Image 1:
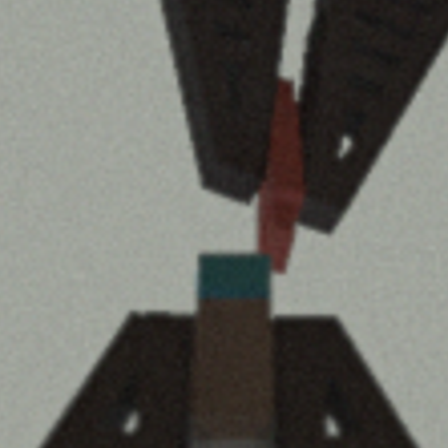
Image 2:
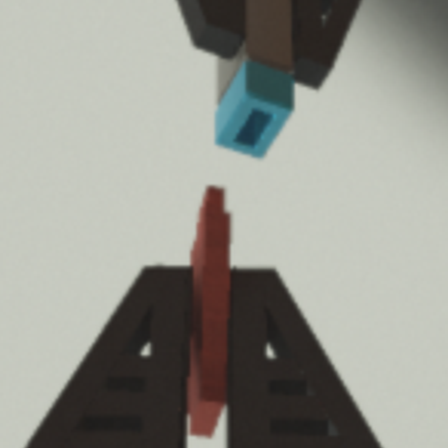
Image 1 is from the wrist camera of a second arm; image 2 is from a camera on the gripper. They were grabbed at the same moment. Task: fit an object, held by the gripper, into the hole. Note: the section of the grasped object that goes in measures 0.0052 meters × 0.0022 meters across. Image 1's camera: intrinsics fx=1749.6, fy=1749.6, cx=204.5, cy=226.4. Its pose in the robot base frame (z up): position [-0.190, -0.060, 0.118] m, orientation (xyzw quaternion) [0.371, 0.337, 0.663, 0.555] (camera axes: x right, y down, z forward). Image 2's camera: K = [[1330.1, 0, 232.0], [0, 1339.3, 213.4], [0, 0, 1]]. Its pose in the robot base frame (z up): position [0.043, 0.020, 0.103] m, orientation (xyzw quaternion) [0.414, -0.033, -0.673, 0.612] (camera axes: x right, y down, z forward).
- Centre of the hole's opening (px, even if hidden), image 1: (234, 295)
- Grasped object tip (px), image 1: (280, 251)
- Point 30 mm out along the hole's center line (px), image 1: (237, 128)
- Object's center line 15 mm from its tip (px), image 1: (278, 170)
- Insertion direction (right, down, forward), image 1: [-0.02, 0.54, -0.84]
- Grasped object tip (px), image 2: (211, 200)
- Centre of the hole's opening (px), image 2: (254, 128)
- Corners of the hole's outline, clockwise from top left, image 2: (254, 109), (274, 116), (254, 147), (234, 141)
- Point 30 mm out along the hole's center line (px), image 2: (256, 329)
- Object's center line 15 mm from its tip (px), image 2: (209, 304)
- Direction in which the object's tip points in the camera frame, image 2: [0.00, -0.73, 0.68]
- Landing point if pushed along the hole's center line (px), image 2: (212, 132)
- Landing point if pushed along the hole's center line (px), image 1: (281, 320)
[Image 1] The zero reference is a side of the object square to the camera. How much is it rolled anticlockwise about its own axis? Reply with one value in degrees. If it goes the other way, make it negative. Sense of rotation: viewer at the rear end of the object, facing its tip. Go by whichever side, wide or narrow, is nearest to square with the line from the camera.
13.8
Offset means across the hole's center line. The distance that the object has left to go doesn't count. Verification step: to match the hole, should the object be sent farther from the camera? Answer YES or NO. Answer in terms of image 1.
NO
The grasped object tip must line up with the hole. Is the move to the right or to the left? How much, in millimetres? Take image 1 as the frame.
Left, 4.2 mm
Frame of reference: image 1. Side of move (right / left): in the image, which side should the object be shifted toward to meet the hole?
Left
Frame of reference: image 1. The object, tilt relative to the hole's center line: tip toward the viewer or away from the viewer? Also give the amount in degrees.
0.0 degrees
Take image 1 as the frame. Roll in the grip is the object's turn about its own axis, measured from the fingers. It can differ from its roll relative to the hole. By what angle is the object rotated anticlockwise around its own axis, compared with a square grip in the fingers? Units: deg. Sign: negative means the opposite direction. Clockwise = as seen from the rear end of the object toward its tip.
-11.3
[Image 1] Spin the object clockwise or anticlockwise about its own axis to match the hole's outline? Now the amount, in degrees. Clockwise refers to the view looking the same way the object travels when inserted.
Clockwise, 11.1 degrees
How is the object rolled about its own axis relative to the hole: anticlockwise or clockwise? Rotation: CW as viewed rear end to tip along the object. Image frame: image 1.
Anticlockwise
